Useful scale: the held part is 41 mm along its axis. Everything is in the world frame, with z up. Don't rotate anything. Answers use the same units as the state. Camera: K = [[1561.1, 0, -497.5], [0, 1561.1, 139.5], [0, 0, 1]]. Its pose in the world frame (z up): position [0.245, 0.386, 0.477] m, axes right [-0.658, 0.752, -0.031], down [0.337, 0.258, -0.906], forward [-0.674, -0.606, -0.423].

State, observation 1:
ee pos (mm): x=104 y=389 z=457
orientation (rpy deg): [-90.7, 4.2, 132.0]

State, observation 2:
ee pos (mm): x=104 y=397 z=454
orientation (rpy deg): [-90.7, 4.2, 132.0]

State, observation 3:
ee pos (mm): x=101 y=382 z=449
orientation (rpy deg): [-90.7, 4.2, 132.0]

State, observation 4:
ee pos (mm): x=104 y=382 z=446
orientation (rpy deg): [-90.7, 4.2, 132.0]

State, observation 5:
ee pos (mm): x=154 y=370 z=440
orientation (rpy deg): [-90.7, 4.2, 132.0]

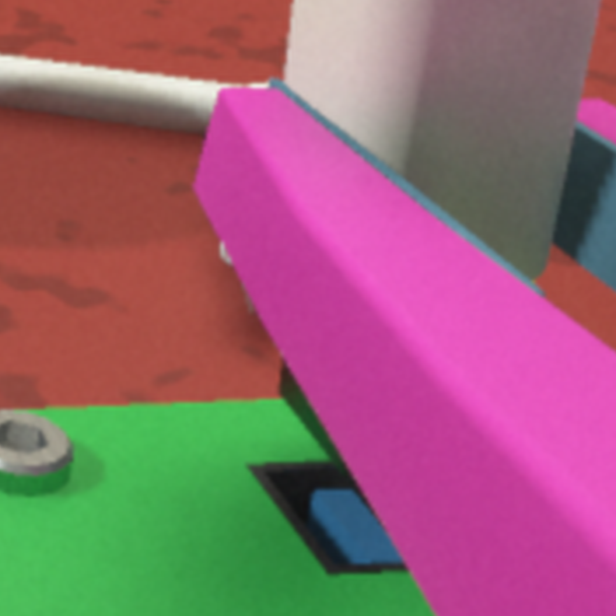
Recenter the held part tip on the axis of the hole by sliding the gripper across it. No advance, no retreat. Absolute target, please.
x=157 y=371 z=440
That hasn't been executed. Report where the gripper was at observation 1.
x=104 y=389 z=457
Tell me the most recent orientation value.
[-90.7, 4.2, 132.0]
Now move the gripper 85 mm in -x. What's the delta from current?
x=-85 y=0 z=0
